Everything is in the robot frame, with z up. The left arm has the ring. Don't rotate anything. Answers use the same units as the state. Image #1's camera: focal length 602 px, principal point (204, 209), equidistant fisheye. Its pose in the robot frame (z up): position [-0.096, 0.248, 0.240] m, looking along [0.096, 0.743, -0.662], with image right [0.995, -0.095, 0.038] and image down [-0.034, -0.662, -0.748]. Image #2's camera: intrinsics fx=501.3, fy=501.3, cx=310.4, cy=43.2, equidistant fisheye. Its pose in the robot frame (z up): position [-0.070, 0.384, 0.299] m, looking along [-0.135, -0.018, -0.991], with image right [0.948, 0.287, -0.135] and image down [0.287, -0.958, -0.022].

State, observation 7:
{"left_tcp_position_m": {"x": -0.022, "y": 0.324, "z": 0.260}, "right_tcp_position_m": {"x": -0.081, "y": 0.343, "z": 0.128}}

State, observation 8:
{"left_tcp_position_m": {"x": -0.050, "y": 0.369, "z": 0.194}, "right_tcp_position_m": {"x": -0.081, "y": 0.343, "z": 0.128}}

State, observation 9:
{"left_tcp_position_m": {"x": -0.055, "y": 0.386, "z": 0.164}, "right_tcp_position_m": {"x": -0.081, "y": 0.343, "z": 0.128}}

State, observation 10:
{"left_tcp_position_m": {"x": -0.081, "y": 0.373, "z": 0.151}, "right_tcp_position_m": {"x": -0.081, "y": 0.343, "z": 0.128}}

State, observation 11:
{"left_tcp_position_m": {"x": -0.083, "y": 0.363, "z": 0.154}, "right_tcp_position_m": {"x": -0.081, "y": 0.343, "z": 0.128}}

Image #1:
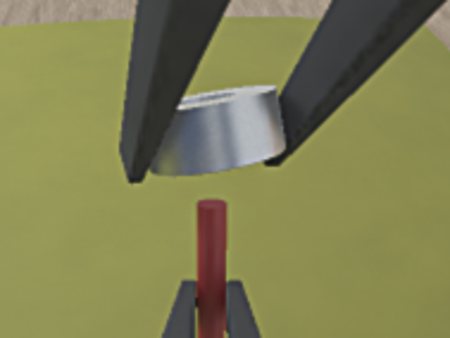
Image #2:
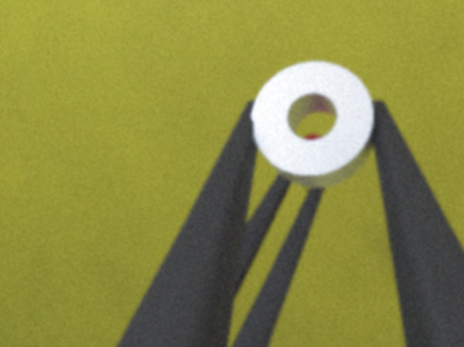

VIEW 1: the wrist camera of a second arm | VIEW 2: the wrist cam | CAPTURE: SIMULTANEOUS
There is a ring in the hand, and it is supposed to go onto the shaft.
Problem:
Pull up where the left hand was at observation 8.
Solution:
{"x": -0.050, "y": 0.369, "z": 0.194}
